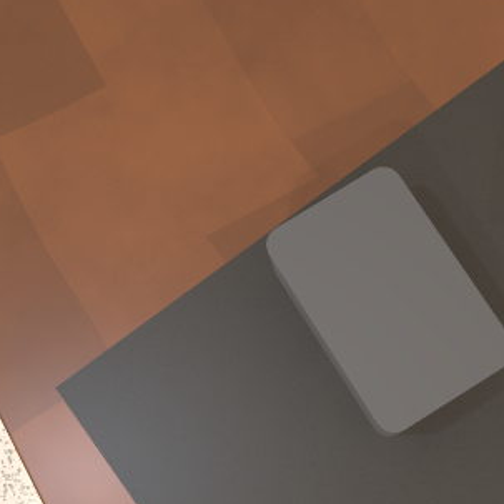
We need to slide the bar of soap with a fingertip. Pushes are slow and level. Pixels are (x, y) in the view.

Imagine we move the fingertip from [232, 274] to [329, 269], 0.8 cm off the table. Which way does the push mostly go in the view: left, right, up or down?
right

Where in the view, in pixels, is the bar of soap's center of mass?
[386, 305]

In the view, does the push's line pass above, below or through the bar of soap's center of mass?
Above it

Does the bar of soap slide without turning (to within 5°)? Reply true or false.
false
